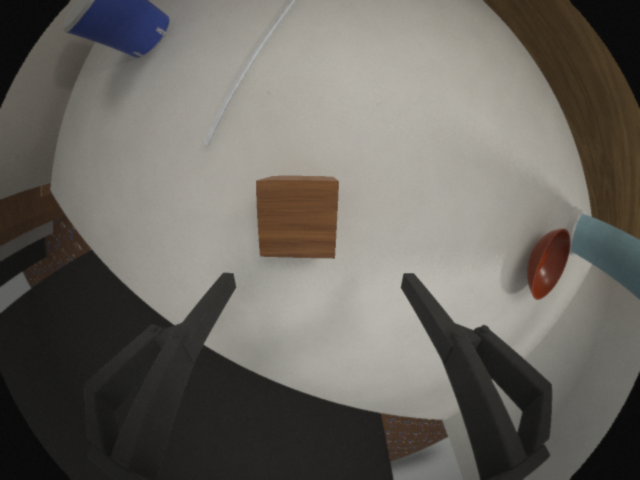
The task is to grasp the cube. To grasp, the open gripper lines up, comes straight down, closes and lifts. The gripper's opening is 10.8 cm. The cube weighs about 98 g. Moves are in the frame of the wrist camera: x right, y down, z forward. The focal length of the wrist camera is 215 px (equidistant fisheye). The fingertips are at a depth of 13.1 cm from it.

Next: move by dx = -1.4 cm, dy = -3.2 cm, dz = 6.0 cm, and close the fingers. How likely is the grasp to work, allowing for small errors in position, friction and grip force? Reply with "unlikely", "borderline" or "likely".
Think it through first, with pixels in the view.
Open fingertips: (245, 234) and (363, 234)
Their height above the table: 1.3 cm
Way in: clear.
The fingers overlap it by 4.1 cm from their tips.
Width at the pads: 5.4 cm
Once gripped, the pads press on it head-on.
Weight: about 98 g
Center of mass: (299, 211), 2.6 cm horizontally from the middle of where it's gripped
The pads can hold that.
Answer: likely
